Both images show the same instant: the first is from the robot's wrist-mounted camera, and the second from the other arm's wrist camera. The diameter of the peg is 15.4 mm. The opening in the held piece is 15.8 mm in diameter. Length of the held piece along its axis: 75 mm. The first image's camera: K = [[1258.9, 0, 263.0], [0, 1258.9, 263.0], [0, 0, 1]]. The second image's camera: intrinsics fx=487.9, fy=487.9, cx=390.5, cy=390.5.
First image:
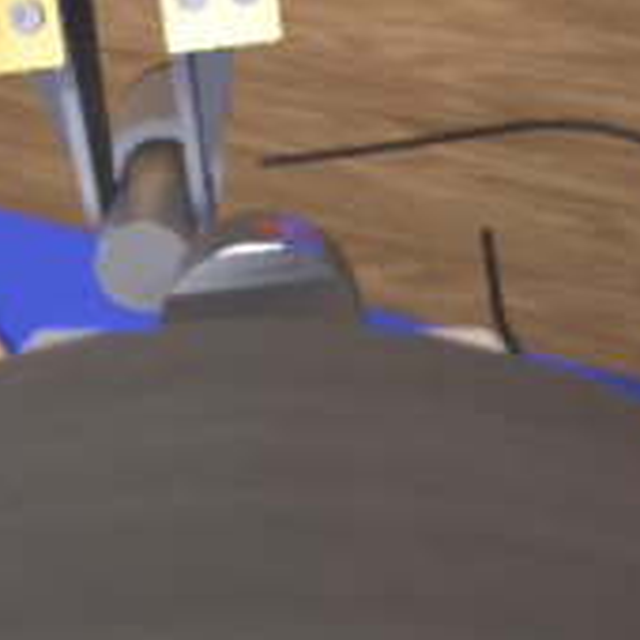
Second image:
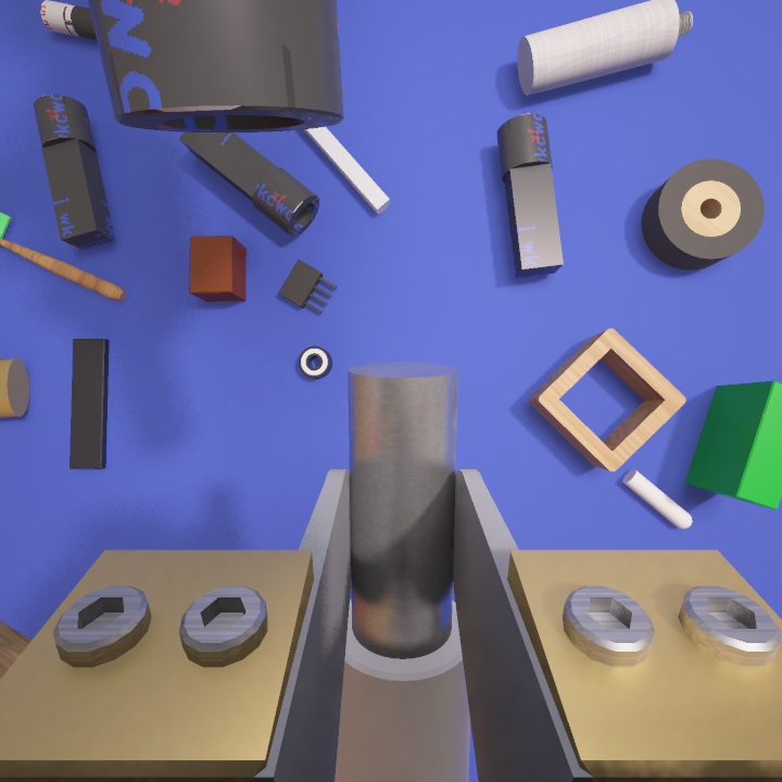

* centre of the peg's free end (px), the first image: (144, 267)
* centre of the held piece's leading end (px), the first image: (263, 302)
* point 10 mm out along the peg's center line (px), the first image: (138, 296)
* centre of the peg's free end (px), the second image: (402, 369)
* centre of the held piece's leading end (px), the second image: (236, 123)
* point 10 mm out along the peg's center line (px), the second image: (403, 296)
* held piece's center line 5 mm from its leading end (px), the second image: (229, 72)
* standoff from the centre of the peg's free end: 29.6 mm
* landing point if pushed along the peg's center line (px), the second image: (249, 376)
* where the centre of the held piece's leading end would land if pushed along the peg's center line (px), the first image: (263, 215)
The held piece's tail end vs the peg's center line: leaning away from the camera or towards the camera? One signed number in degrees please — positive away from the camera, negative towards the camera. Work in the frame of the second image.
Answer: -13
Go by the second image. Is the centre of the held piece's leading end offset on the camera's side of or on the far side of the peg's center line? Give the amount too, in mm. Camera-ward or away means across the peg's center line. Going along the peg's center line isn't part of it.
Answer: camera's side, 3.9 mm
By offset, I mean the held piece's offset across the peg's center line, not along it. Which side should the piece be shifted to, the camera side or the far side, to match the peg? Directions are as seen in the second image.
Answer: The far side, 3.9 mm.
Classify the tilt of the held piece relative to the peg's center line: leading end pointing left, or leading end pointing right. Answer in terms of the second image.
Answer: right
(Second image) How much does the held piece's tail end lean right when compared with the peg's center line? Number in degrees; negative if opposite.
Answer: -3
